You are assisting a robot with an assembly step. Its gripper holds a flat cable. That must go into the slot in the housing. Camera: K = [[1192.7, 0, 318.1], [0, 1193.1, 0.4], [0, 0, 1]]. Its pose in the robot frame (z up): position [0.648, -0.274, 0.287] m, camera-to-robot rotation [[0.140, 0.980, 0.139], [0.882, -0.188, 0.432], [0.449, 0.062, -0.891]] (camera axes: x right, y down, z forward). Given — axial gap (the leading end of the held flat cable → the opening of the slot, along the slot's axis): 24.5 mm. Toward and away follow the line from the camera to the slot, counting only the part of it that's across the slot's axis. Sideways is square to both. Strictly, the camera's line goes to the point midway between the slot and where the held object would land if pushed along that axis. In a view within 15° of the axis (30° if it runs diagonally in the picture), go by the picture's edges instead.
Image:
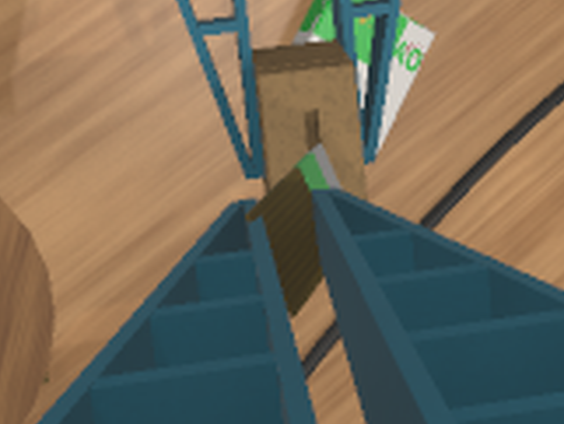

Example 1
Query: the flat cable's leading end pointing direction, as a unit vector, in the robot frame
[-0.01, 0.71, -0.71]
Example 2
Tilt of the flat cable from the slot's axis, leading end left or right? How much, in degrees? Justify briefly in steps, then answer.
Leading end at (337, 188)
20 mm back along its center line: (293, 238)
If it were straight, that would be at (358, 234)
The difference has a component of 61.5 px left
At about 7.64 px/mm, that's 61.5 / 7.64 = 8.0 mm
Its tail end leans asin(8.0 / 20) = 24° that way, so its leading end points right
So: 24° right
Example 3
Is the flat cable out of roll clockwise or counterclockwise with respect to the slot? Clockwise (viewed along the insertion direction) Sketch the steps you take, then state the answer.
Across its leading end, its midline runs from (318, 144) to (357, 231)
Matched to the slot, that would run from (333, 141) to (342, 233)
So it's rolled about 19° counterclockwise
So: Counterclockwise
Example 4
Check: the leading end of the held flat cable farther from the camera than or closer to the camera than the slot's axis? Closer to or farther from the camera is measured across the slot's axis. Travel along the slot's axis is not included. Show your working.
Leading end at (337, 188), slot at (315, 155)
Gap along the axis ≈ 24.5 mm
Pushed straight in, it lands at (318, 143)
Its miss has a component of 9.7 px closer to the camera
Scale that way ≈ 5.75 px/mm
Offset = 9.7 / 5.75 = 1.7 mm
So: Closer
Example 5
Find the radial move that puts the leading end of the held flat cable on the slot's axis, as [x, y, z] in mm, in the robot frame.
[1.9, -0.7, -0.3]
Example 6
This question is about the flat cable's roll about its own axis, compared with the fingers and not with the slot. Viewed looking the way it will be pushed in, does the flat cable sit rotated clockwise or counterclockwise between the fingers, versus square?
counterclockwise
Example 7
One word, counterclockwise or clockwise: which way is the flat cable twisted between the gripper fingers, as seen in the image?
counterclockwise
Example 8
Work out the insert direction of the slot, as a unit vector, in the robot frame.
[-0.02, 0.35, -0.94]
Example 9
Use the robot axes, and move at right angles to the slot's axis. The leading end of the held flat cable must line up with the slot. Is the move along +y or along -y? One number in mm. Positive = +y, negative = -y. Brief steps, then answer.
Move right ≈ -1.3 mm, along [-0.25, 0.91, 0.34]
Move farther from the camera ≈ 1.7 mm, along [0.97, 0.25, 0.07]
y: -1.3 × 0.91 + 1.7 × 0.25 = -0.8 mm
So: -0.8
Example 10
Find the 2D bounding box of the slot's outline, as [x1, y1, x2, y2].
[304, 110, 325, 200]
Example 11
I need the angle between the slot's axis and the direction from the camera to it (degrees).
17
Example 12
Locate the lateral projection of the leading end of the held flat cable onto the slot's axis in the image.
(334, 201)
